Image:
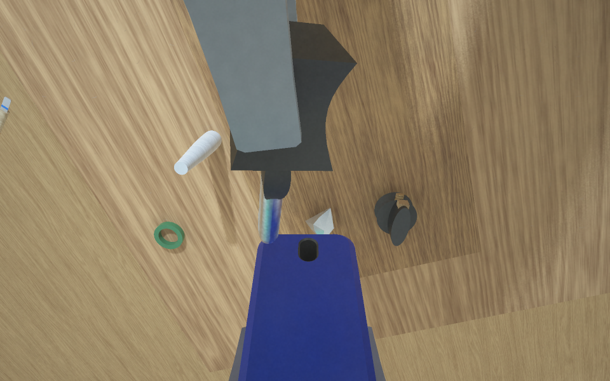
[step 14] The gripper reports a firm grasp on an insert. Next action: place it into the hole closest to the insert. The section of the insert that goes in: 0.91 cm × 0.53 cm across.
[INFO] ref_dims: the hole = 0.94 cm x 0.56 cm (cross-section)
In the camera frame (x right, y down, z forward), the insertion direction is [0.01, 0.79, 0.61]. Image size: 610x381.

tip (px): (267, 234)
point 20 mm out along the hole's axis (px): (308, 202)

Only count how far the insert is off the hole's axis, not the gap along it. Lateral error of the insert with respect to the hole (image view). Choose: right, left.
Left

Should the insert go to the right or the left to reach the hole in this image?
The right
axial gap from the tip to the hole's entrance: 15.7 mm
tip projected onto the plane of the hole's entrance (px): (271, 271)

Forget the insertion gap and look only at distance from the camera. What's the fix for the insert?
Move it away from the camera.
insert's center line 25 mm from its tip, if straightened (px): (259, 158)

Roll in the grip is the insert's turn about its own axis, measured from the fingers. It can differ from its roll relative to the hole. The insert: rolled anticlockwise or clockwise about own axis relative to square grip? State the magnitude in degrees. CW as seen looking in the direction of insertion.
anticlockwise, 10°
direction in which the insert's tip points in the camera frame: [-0.13, 0.78, 0.61]

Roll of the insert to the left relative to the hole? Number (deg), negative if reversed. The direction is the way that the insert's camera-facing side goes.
-10

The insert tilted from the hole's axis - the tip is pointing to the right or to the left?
left
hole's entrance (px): (308, 249)

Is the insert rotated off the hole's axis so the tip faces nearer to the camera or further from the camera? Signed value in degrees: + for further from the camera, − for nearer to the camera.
+1
